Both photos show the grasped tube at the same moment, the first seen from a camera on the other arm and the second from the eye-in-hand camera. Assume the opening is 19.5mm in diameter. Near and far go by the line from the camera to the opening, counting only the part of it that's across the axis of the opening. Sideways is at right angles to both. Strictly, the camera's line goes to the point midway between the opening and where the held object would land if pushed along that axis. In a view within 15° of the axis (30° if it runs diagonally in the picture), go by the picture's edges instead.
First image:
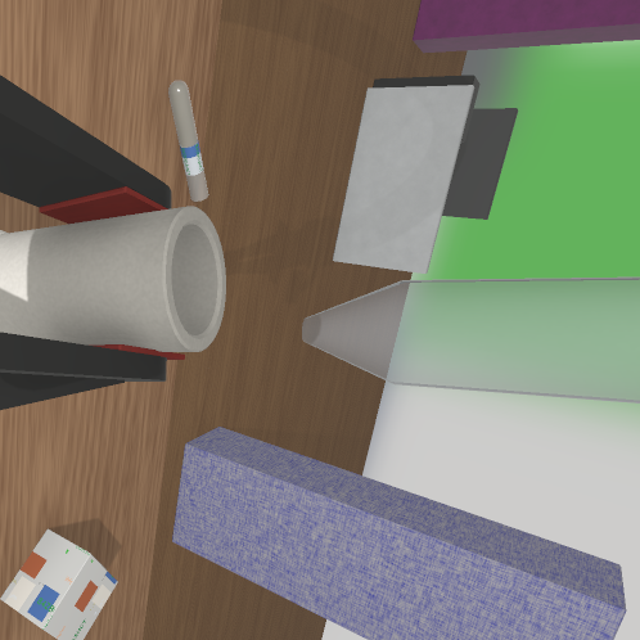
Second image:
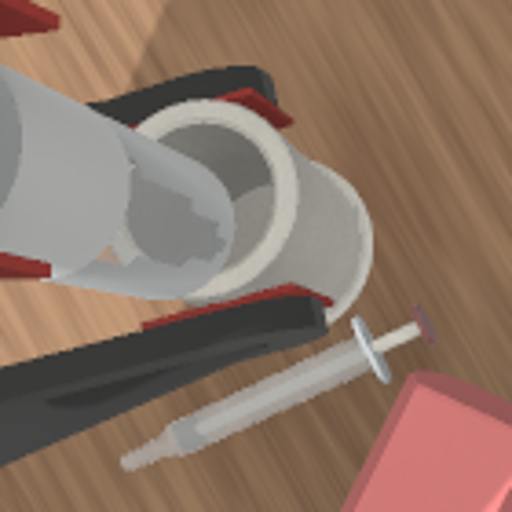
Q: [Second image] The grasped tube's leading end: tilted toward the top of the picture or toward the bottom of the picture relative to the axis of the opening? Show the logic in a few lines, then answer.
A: Leading end at (196, 238)
50 mm back along its center line: (50, 190)
If it were straight, that would be at (49, 161)
The difference has a component of 25.0 px toward the bottom of the picture
At about 11.54 px/mm, that's 25.0 / 11.54 = 2.2 mm
Its tail end leans asin(2.2 / 50) = 3° that way, so its leading end points toward the top of the picture
=> Up
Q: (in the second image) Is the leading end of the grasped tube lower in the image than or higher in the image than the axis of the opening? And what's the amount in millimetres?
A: Lower, 4.2 mm
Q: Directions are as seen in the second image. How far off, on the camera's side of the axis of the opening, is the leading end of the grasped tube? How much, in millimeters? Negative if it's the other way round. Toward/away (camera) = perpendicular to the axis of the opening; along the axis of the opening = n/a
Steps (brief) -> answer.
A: The second image: leading end at (196, 238), opening at (196, 198)
The first image: leading end at (305, 329), opening at (199, 280)
Let g be the gap along the axis, d the offset away from the second image's camera, and s the offset downward in the second image
s ≈ 4.2 mm
In the second image it looks -2.5 mm out along the axis: 0.3 g + 0.95 d - 0.03 s = -2.5
In the first image it looks 16.9 mm out along the axis: 0.91 g - 0.23 d - 0.36 s = 16.9
Solving: g = 18.2 mm, d = -8.2 mm
=> 8.2
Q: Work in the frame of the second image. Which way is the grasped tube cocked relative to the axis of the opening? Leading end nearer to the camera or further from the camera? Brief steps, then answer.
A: If it were straight, the grasped tube would be seen about 17° from end-on
It's seen about 15° from end-on
Its tail end leans 17 - 15 = 2° nearer to the camera, so its leading end points further from the camera
=> Further
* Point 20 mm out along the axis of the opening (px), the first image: (313, 272)
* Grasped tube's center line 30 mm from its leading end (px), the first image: (526, 337)
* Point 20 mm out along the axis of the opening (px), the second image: (152, 170)
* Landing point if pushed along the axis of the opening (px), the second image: (233, 258)
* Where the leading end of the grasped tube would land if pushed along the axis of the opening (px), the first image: (203, 331)
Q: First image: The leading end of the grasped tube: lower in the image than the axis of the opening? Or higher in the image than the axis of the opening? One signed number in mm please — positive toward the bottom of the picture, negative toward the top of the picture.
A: 9.2
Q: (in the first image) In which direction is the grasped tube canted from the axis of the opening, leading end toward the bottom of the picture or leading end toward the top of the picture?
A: Up
